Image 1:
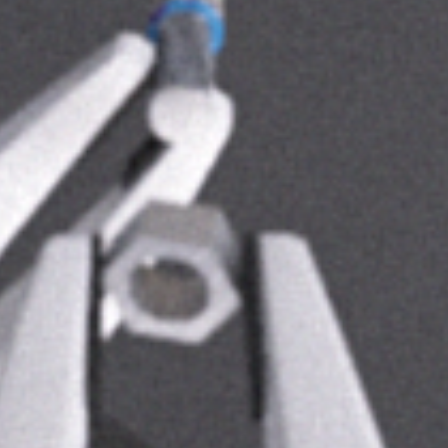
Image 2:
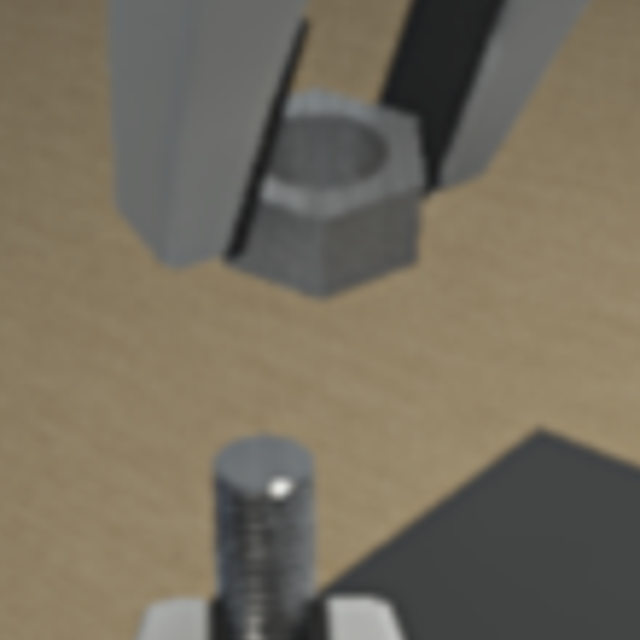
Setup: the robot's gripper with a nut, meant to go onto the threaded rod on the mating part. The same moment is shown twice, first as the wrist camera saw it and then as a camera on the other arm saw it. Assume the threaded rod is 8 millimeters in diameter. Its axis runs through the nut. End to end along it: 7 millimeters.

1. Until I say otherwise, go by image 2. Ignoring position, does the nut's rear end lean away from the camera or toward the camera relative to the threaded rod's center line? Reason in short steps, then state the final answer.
If it were straight, the nut would be seen about 65° from end-on
It's seen about 52° from end-on
Its rear end leans 65 - 52 = 13° toward the camera, so its leading end points away from the camera
=> Toward
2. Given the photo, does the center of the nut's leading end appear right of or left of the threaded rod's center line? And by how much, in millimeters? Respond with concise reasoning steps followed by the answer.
Leading end at x=317, y=233, threaded rod at x=263, y=460
Gap along the axis ≈ 21.0 mm
Pushed straight on, it lands at x=316, y=496
Its miss has a component of 52.9 px right
Scale that way ≈ 13.63 px/mm
Offset = 52.9 / 13.63 = 3.9 mm
=> Right, 3.9 mm
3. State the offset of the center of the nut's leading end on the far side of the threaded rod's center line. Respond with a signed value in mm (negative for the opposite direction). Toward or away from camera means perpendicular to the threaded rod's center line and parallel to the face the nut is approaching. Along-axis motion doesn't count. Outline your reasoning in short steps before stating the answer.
Image 2: leading end at x=317, y=233, threaded rod at x=263, y=460
Image 1: leading end at x=178, y=247, threaded rod at x=180, y=115
Let g be the gap along the axis, d the offset away from image 2's camera, and s the offset to the right in image 2
s ≈ 3.9 mm
In image 2 it looks 15.0 mm out along the axis: 0.84 g + 0.55 d - 0.01 s = 15.0
In image 1 it looks 14.1 mm out along the axis: 0.41 g - 0.75 d + 0.51 s = 14.1
Solving: g = 21.0 mm, d = -4.7 mm
=> -4.7
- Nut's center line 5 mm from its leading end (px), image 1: x=171, y=278
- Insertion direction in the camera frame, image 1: [0.03, -0.29, 0.96]
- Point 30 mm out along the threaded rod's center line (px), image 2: x=259, y=82
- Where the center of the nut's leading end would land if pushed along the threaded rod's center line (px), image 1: x=182, y=160
